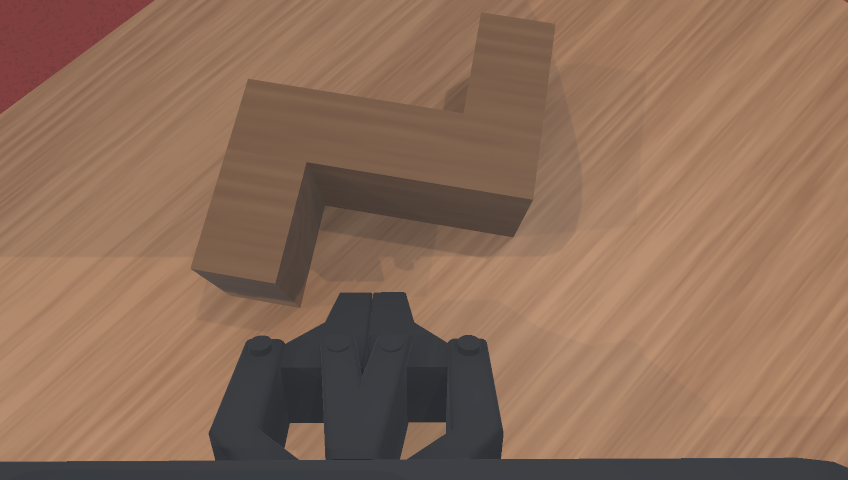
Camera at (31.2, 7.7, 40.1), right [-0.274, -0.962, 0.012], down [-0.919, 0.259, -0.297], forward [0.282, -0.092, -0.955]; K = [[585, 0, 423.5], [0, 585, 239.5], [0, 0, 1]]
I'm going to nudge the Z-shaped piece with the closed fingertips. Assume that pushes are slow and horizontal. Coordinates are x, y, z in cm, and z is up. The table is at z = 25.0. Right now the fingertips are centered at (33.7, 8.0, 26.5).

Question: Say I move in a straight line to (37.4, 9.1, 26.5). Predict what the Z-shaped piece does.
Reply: It slides, and turns clockwise by about 25° (seen from above).
